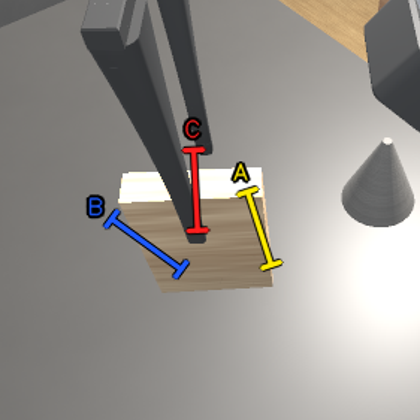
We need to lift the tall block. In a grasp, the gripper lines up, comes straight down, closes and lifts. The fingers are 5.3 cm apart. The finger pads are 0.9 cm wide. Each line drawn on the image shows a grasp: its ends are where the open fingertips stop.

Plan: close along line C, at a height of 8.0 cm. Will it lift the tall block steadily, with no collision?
Yes
